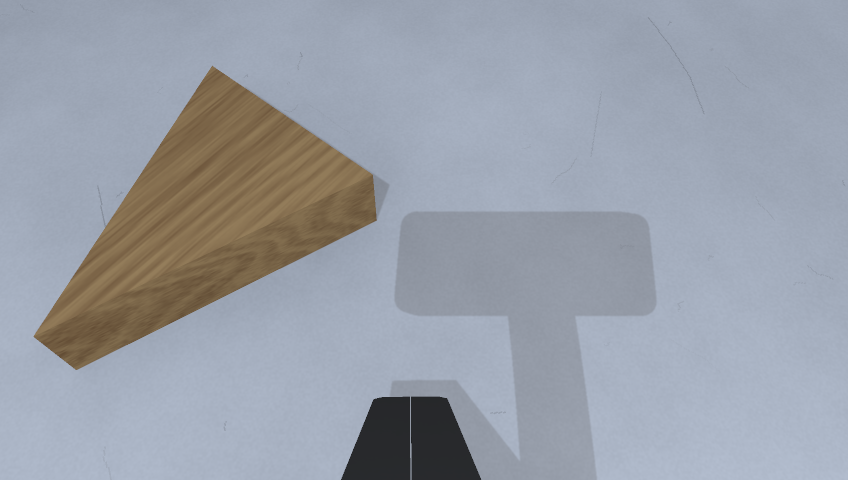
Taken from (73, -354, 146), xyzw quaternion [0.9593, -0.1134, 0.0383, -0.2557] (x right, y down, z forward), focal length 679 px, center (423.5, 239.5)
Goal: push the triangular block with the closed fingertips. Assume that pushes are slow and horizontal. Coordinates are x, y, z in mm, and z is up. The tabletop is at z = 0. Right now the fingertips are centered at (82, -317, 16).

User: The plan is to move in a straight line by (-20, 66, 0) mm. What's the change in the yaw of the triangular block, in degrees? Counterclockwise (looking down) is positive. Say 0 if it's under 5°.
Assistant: 32

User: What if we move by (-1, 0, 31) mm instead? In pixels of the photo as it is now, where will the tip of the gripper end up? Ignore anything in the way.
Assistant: (403, 349)

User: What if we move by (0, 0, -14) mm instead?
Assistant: (410, 425)
